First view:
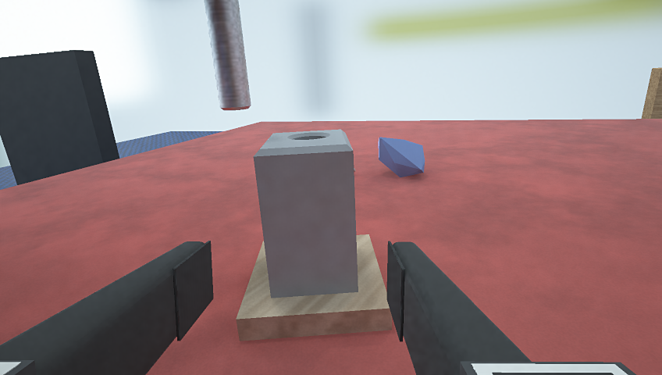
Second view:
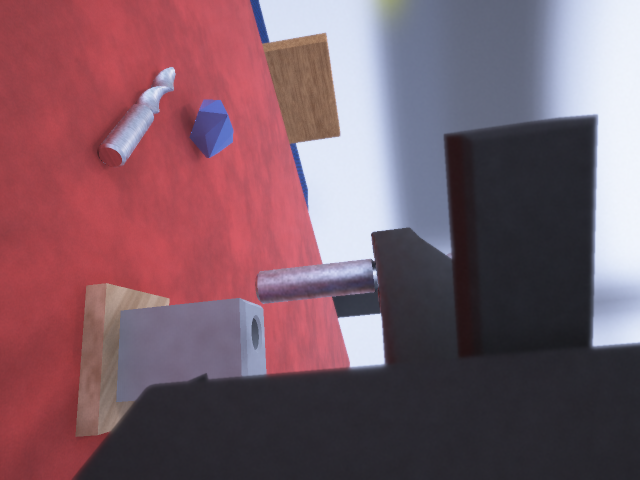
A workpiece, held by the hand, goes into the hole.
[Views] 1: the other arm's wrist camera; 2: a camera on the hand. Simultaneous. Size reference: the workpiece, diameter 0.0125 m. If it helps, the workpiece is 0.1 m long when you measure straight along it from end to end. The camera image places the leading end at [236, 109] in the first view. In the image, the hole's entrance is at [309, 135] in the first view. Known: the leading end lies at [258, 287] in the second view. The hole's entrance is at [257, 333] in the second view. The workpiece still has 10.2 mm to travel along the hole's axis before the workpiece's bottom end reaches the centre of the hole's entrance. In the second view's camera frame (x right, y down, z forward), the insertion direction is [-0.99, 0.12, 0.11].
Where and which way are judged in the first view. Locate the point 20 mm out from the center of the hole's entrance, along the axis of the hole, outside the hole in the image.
[305, 81]

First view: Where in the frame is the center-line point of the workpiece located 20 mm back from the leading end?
[229, 57]

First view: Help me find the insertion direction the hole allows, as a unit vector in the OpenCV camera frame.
[0.05, 0.95, 0.30]

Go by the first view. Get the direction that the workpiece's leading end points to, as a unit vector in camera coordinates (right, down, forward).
[0.05, 0.95, 0.30]

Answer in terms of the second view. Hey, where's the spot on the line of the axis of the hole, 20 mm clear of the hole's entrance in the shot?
[300, 329]

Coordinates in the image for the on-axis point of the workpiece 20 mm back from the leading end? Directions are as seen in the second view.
[310, 282]

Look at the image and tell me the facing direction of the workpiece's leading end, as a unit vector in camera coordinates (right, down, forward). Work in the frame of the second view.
[-0.99, 0.12, 0.11]

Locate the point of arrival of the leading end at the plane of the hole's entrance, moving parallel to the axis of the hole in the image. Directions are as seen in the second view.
[233, 290]

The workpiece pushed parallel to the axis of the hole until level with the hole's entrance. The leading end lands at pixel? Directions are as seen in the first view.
[239, 133]

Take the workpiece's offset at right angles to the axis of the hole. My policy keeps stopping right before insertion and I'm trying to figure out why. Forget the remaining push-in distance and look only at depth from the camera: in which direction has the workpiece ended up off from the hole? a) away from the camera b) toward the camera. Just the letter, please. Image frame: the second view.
b

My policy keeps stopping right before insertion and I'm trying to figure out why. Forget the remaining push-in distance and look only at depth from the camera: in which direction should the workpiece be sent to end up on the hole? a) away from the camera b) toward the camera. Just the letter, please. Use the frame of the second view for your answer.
a

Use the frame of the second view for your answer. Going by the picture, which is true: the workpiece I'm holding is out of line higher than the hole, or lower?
higher

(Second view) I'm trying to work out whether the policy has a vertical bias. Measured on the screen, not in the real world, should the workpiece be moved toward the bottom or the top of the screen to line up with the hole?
Bottom
